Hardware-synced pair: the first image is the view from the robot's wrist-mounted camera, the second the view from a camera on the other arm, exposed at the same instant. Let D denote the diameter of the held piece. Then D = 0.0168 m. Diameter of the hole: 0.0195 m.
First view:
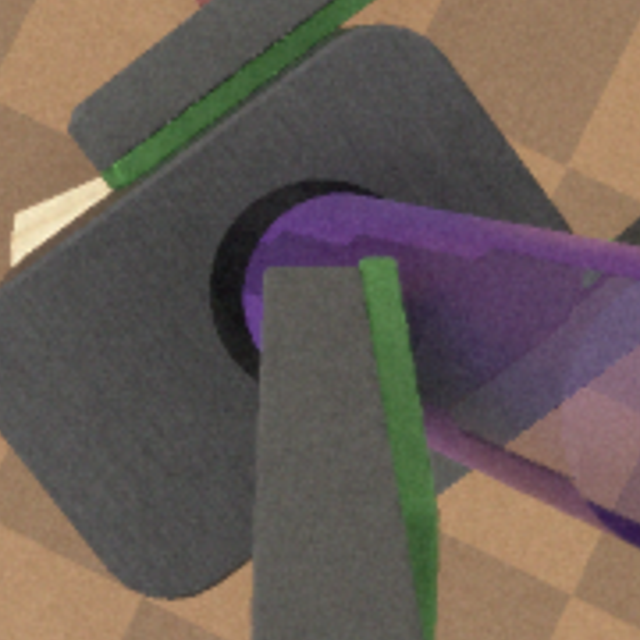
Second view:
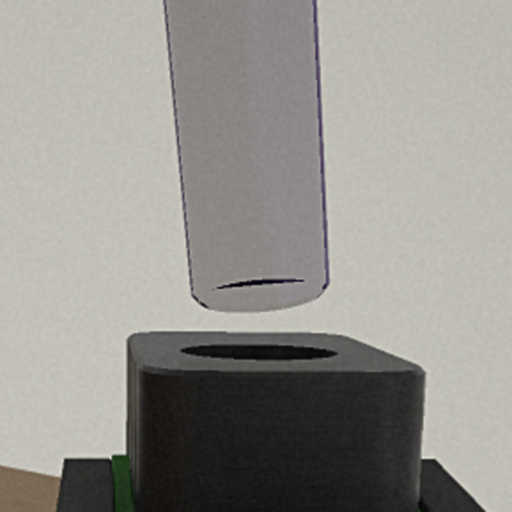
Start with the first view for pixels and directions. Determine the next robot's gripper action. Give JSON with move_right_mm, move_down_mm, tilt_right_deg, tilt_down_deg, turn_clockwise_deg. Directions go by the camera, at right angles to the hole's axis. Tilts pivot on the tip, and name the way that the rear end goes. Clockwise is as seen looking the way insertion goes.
{"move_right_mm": -1.1, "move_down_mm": 0.6, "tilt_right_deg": -13, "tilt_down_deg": 1, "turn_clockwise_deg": 0}
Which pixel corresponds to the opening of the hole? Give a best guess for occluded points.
(321, 290)
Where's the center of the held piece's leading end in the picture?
(338, 292)
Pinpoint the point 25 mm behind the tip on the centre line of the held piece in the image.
(434, 324)
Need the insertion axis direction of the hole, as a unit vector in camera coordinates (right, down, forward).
[-0.11, -0.11, 0.99]
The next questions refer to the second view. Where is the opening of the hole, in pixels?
(258, 351)
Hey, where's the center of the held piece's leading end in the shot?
(260, 295)
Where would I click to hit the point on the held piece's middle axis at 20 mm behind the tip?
(248, 125)
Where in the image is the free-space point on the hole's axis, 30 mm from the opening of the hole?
(266, 98)
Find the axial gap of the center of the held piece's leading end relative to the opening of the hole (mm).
7
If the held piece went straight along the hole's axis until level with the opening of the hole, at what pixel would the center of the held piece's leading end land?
(258, 352)
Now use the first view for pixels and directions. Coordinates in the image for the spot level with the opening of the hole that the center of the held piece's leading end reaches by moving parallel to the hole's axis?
(333, 284)
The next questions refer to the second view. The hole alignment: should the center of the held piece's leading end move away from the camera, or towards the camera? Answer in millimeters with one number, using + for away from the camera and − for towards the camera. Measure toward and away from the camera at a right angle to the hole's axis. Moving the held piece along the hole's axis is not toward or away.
1
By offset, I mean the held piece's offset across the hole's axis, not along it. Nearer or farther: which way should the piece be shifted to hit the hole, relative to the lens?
Farther
